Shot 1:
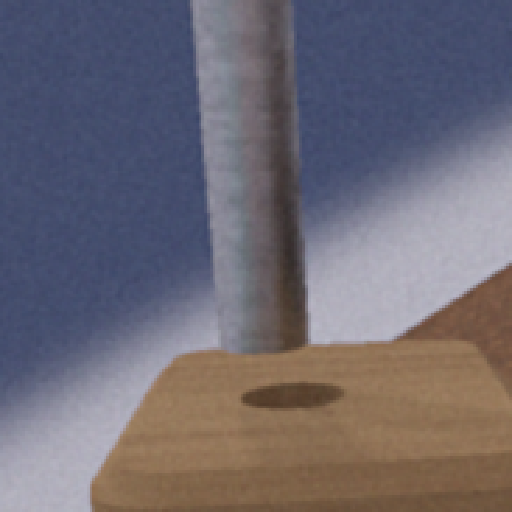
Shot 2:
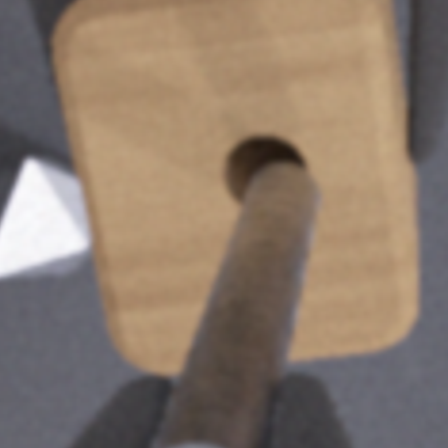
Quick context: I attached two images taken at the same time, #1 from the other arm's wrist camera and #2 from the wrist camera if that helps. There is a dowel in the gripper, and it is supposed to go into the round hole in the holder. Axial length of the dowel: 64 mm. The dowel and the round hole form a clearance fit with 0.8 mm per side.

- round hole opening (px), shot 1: (293, 395)
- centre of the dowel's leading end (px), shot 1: (265, 342)
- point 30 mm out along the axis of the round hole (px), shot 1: (271, 46)
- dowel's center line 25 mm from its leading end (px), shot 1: (245, 50)
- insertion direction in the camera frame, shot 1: [0.01, 0.96, 0.28]
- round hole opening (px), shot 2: (265, 174)
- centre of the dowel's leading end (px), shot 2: (284, 197)
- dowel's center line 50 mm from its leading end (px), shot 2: (225, 404)
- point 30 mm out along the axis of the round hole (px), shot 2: (235, 285)
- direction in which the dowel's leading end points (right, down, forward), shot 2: [0.01, -0.25, 0.97]
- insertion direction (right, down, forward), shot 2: [0.00, -0.30, 0.95]
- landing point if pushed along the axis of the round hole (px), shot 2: (287, 182)
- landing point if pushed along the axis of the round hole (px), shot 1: (268, 393)
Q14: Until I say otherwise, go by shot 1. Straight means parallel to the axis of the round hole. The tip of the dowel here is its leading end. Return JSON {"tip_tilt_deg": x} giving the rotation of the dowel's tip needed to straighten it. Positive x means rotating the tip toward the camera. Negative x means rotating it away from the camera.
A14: {"tip_tilt_deg": 3}
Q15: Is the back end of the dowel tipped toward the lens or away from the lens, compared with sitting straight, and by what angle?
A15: Toward the lens, 3°
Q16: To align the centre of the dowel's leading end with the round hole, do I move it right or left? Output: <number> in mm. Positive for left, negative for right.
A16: -2.2
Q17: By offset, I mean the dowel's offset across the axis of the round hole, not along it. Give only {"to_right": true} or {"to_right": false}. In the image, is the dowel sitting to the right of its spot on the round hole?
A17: {"to_right": false}
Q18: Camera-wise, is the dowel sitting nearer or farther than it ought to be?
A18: farther
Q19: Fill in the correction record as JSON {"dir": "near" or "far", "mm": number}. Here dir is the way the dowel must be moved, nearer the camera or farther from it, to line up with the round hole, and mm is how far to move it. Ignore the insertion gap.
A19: {"dir": "near", "mm": 1.4}
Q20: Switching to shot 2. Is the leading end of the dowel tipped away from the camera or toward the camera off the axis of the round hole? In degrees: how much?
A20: away, 3 degrees
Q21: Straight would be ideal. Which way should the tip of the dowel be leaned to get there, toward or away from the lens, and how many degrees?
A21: Toward the lens, 3°
